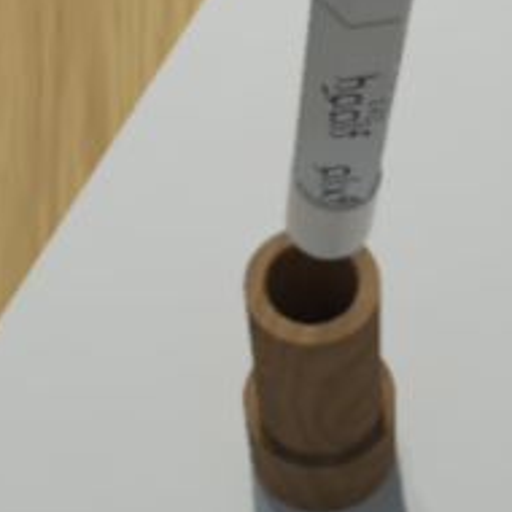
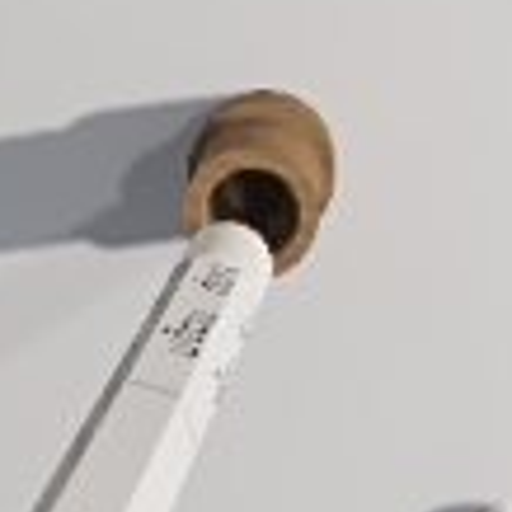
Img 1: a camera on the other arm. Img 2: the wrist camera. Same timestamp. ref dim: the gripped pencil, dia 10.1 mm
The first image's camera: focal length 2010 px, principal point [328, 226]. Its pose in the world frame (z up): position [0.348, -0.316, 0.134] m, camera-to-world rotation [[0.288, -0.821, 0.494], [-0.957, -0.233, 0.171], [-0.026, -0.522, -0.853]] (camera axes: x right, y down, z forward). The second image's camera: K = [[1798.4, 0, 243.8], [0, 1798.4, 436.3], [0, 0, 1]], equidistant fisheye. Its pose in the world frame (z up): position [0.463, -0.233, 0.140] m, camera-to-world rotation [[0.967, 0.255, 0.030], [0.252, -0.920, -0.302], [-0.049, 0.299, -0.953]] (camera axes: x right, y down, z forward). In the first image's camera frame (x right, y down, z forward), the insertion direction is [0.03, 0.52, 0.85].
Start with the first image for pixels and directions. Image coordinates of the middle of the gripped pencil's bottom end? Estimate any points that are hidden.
[328, 221]

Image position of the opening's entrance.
[312, 283]

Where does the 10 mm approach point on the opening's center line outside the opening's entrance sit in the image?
[309, 240]

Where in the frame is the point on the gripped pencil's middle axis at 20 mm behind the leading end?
[340, 139]

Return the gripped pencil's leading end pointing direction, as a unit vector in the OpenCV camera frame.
[-0.07, 0.43, 0.90]

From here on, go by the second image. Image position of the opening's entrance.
[251, 214]

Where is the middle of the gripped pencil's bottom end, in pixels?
[228, 262]

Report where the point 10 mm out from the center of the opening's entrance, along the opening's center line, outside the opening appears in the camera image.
[247, 229]

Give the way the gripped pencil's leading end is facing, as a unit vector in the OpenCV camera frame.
[0.14, -0.39, 0.91]

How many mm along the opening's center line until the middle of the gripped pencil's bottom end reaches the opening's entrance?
17.2 mm

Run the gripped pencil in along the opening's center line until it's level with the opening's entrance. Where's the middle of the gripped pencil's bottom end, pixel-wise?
[236, 234]

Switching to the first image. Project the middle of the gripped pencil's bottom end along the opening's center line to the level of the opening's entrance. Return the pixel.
[331, 296]

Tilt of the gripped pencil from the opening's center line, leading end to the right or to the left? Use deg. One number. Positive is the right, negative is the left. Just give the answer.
-5

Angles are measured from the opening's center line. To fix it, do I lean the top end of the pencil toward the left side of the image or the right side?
Left side

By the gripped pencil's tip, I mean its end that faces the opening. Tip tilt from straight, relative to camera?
6° away from the camera.

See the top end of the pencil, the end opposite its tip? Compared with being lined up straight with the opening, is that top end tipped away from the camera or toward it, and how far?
Toward the camera, 6 degrees.

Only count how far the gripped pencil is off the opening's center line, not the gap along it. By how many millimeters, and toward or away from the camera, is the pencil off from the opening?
2.0 mm toward the camera.

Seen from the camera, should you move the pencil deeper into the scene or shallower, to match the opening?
Deeper
